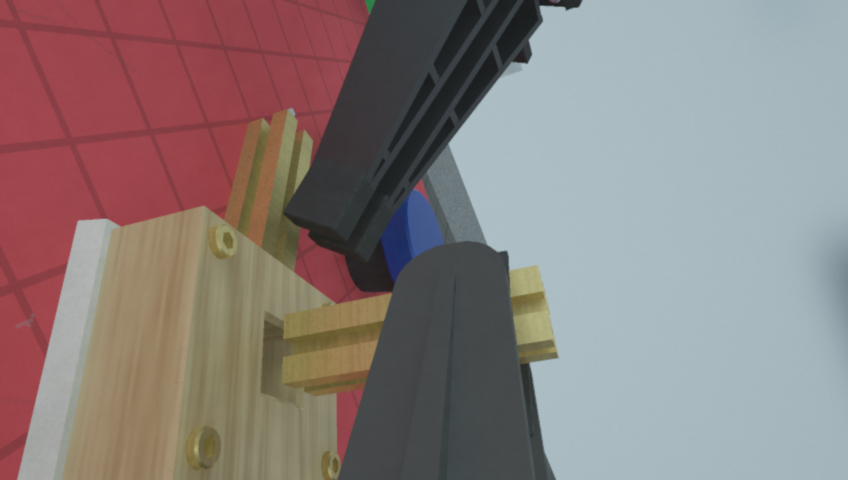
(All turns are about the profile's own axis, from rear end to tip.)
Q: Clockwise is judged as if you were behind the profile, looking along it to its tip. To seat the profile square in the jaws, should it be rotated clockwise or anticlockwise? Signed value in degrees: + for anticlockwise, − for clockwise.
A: -27
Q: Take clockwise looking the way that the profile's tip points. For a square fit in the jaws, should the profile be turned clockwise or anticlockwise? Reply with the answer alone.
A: clockwise
